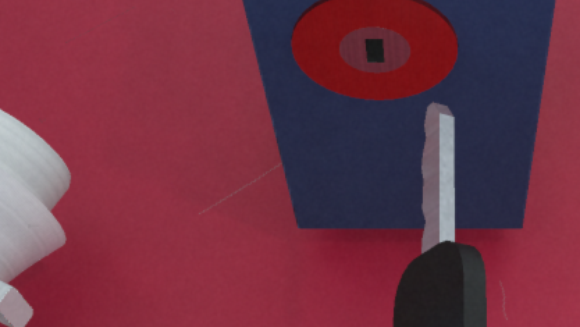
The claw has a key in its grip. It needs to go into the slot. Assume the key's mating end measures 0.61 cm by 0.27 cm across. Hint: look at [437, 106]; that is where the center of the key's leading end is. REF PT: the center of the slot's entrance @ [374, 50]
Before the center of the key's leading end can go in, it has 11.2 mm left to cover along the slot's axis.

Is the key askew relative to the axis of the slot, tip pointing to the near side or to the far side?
Near side
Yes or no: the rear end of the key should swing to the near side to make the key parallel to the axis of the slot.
Yes
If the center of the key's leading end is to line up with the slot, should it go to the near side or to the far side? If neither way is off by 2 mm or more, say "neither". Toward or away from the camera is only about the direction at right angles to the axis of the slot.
neither
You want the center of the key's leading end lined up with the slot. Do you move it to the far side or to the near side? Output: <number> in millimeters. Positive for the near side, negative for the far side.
0
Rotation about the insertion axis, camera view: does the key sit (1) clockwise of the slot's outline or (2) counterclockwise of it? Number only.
1
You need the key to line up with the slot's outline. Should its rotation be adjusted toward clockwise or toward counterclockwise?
It should be adjusted toward counterclockwise.
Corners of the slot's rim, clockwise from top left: [364, 38], [382, 38], [384, 62], [367, 62]
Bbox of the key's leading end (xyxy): [427, 102, 447, 110]
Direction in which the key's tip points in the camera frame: [0.00, -0.92, 0.40]
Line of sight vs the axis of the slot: 50.9°
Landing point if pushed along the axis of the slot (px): [437, 52]
